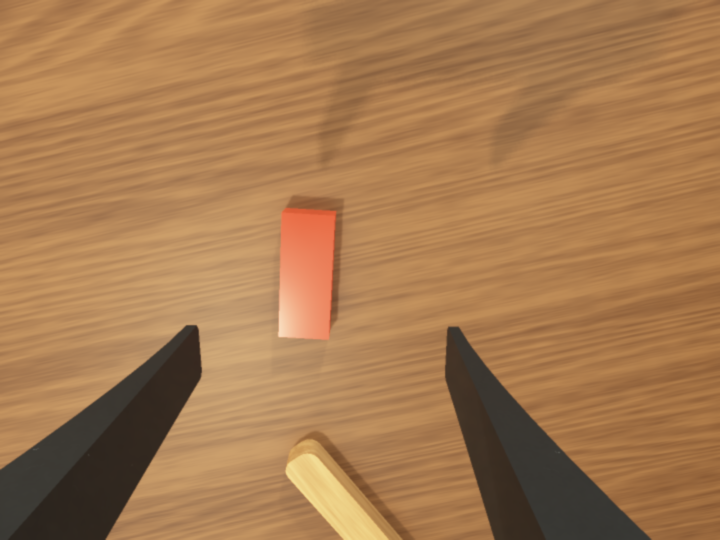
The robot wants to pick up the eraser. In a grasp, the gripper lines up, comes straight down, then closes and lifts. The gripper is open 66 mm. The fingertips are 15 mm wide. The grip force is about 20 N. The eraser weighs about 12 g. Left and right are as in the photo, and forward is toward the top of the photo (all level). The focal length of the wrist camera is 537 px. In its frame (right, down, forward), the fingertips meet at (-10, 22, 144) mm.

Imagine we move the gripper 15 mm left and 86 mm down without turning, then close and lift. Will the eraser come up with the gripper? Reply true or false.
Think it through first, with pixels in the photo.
Open fingertips: (224, 267) and (380, 268)
Their height above the table: 16 mm
Way in: clear.
Between the pads: nothing. They close 3 mm short of it.
Answer: false

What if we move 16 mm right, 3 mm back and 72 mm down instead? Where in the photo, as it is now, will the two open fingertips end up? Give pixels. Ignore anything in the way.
(293, 283) and (458, 284)

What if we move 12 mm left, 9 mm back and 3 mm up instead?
(156, 385) and (402, 386)

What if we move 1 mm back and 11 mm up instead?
(187, 373) and (452, 375)

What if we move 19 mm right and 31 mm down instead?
(287, 310) and (491, 312)
